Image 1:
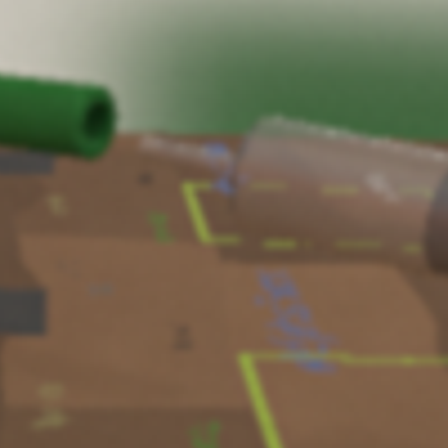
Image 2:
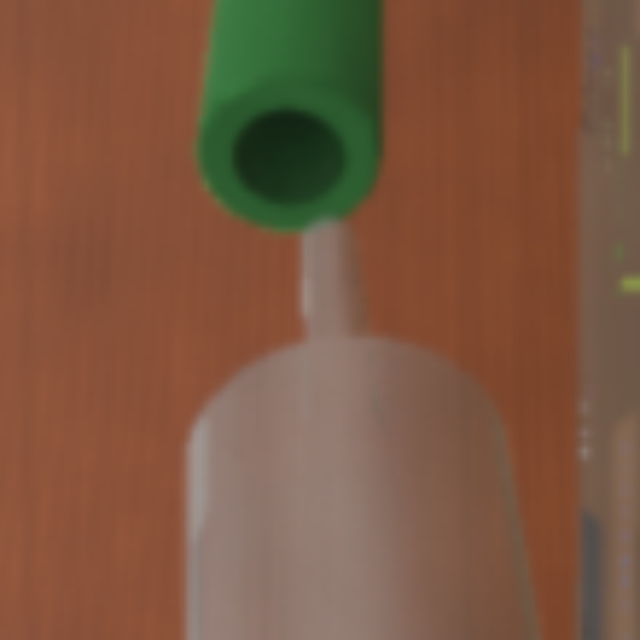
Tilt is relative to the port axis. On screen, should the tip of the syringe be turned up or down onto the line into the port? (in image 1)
down

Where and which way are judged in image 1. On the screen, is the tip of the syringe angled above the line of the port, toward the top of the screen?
Yes

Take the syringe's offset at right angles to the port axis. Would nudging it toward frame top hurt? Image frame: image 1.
No
